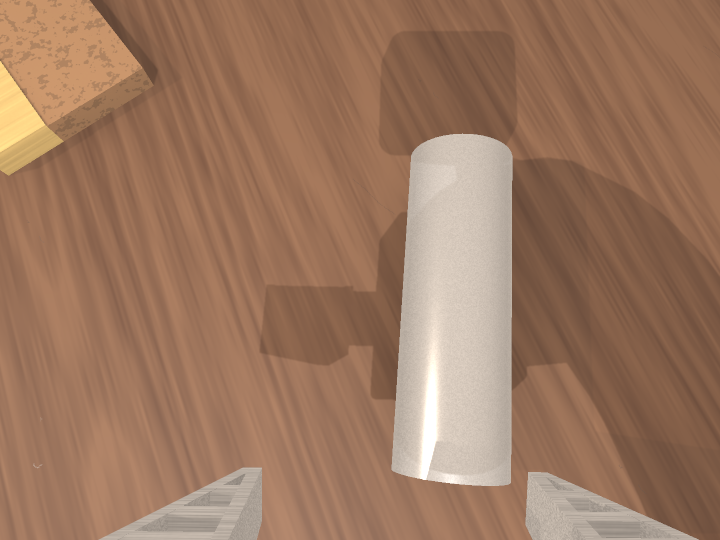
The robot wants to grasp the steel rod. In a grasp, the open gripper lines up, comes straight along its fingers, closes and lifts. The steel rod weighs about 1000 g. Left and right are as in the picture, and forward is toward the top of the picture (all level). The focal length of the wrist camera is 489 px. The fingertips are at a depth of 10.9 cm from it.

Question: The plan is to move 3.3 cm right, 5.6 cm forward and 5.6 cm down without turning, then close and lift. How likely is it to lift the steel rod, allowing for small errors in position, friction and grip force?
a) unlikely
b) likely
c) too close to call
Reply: b

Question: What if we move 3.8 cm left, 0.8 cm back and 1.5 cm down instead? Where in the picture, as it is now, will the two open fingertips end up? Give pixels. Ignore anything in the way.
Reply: (116, 520) and (356, 523)

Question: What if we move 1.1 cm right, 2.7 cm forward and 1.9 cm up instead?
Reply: (305, 365) and (601, 371)

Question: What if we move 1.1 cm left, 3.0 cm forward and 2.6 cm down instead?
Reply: (243, 363) and (447, 367)

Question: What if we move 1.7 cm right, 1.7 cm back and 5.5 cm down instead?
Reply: (343, 521) and (526, 524)

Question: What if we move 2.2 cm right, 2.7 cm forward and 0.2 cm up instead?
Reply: (362, 370) and (613, 374)

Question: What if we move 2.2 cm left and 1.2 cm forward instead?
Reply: (167, 436) and (425, 440)
